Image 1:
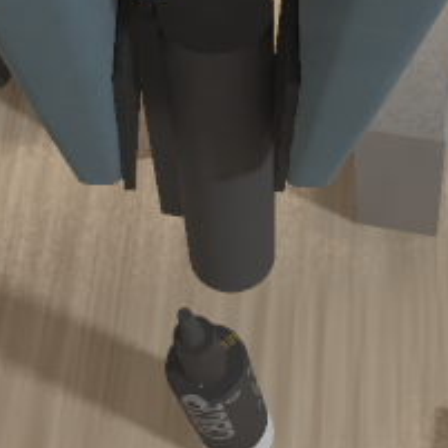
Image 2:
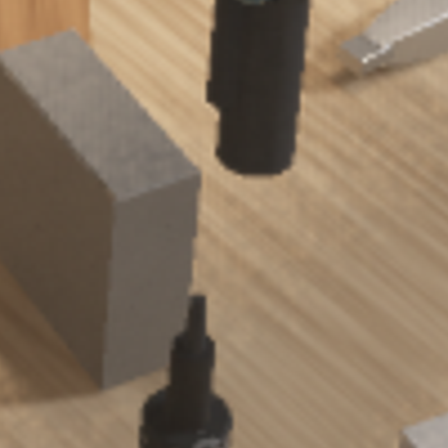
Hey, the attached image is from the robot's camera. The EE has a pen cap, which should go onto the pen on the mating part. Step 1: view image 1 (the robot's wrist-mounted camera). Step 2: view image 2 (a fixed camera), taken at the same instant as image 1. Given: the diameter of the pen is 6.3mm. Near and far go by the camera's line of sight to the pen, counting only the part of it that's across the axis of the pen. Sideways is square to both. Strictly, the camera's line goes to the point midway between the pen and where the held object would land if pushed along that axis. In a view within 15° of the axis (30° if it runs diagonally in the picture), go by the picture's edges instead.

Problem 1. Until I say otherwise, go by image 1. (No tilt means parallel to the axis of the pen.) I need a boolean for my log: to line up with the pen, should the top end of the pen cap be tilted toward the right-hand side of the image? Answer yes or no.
no
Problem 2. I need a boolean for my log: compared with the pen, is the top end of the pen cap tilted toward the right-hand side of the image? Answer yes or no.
yes
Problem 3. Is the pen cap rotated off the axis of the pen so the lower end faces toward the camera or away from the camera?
Toward
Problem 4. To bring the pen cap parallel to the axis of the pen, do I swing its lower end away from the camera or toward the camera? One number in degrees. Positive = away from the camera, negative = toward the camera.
+3
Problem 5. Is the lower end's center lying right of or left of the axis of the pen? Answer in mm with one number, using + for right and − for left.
+8.0
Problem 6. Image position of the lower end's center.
(232, 254)
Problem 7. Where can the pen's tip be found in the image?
(184, 314)
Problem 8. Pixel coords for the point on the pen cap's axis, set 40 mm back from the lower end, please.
(217, 43)
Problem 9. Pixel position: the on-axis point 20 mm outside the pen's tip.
(157, 256)
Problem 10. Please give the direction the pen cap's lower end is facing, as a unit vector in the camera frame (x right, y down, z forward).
[-0.01, 0.59, 0.81]
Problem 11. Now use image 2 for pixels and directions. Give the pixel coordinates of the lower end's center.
(254, 157)
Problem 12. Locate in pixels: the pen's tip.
(198, 297)
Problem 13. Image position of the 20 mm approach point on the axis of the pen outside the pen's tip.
(210, 178)
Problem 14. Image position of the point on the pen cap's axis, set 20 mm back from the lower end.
(268, 19)
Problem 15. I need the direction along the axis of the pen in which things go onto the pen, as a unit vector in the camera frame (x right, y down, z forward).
[-0.06, 0.82, 0.57]
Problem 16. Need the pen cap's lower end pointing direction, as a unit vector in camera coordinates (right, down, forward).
[-0.06, 0.88, 0.47]
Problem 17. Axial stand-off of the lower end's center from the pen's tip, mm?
18.7 mm
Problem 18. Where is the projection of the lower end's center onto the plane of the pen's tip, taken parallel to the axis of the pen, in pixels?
(242, 267)
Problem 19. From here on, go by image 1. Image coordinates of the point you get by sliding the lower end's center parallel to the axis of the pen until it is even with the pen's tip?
(249, 309)
